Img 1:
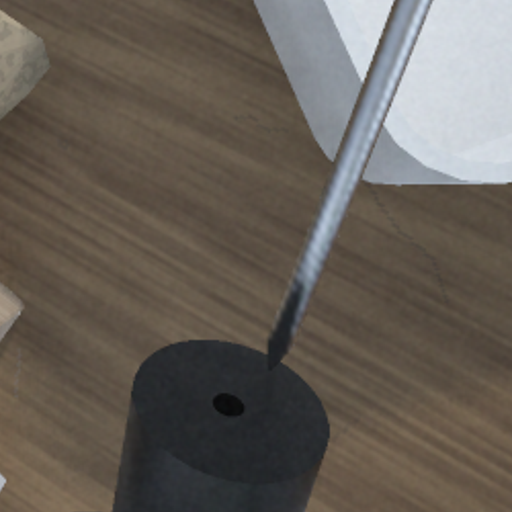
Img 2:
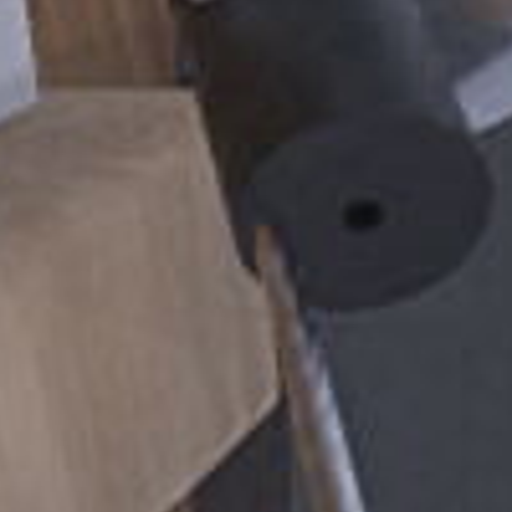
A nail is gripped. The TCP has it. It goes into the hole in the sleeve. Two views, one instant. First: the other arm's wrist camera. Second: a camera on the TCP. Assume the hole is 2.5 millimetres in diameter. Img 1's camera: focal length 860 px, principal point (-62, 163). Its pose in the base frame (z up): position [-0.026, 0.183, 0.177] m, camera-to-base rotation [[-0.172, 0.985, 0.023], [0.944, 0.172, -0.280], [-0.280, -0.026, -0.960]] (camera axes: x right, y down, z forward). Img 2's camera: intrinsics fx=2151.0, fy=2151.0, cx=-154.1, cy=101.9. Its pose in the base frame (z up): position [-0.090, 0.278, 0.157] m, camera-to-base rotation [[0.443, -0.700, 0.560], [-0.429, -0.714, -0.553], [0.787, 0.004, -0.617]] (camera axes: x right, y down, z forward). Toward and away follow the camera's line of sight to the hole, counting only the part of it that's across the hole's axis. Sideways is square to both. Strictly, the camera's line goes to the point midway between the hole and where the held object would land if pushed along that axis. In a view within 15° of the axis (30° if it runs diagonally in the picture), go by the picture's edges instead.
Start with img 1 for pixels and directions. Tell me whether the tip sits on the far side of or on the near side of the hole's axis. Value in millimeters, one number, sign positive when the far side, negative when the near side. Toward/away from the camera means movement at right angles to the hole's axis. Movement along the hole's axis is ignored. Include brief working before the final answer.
Img 1: tip at (269, 369), hole at (228, 404)
Img 2: tip at (264, 212), hole at (363, 215)
Let g be the gap along the axis, d the offset away from img 1's camera, and s the offset to the right in img 1
s ≈ 2.4 mm
In img 1 it looks 3.9 mm out along the axis: 0.72 g + 0.7 d - 0.02 s = 3.9
In img 2 it looks -5.3 mm across the axis (right is positive): -1.0 d + 0.08 s = -5.3
Solving: g = 0.1 mm, d = 5.5 mm
Answer: 5.5
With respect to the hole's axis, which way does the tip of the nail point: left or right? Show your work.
Tip at (269, 369)
30 mm back along its center line: (395, 46)
If it were straight, that would be at (359, 43)
The difference has a component of 35.8 px right
At about 16.44 px/mm, that's 35.8 / 16.44 = 2.2 mm
Its rear end leans asin(2.2 / 30) = 4° that way, so its tip points left
Answer: Left
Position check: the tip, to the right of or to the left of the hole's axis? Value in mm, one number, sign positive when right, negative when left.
2.4
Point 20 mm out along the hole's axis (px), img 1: (279, 201)
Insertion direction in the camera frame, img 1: [0.00, 0.85, 0.52]
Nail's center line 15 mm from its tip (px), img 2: (306, 378)
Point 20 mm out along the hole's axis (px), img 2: (449, 462)
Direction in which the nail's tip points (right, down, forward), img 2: [0.01, -0.55, 0.84]
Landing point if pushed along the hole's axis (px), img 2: (264, 210)
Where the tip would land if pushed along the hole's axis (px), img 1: (269, 370)
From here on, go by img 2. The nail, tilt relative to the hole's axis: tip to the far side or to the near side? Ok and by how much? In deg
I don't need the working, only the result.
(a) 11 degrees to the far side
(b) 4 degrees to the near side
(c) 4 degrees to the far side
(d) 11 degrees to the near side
c
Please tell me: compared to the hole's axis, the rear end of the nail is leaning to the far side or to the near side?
Near side
